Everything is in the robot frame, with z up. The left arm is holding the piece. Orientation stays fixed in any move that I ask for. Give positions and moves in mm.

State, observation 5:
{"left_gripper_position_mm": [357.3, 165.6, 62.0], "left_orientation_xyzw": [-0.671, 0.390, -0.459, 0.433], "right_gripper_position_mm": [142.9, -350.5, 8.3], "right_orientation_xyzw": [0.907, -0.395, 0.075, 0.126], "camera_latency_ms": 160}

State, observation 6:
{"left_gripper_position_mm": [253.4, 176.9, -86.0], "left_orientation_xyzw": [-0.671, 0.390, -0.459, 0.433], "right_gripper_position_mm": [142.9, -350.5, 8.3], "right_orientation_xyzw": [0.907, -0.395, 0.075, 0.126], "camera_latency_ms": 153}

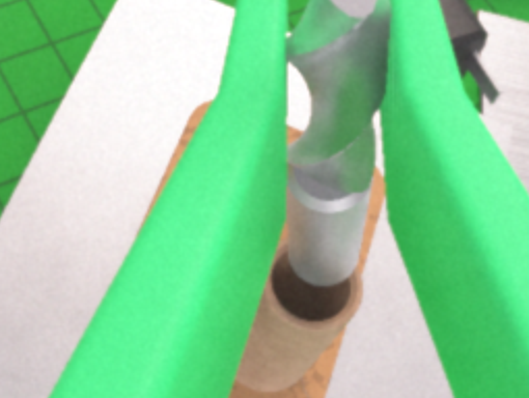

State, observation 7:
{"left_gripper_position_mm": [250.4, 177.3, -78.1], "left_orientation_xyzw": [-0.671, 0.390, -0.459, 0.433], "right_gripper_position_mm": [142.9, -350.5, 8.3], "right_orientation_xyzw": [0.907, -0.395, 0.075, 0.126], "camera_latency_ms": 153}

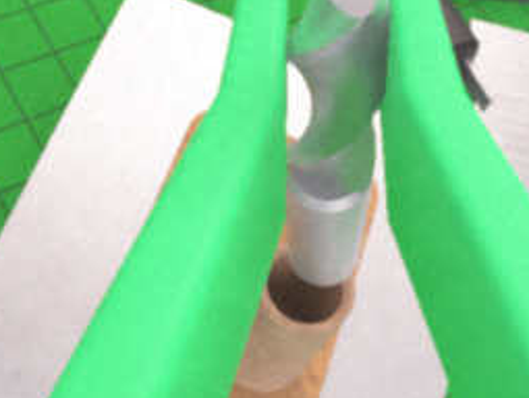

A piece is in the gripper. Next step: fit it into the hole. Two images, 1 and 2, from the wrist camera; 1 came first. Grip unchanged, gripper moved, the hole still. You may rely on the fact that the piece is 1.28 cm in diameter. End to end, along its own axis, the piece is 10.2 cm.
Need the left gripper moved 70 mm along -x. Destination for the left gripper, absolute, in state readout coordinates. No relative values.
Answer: [180.4, 177.3, -78.1]

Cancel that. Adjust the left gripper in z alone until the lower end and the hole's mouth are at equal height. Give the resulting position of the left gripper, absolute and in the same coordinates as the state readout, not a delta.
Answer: [250.4, 177.3, -88.8]
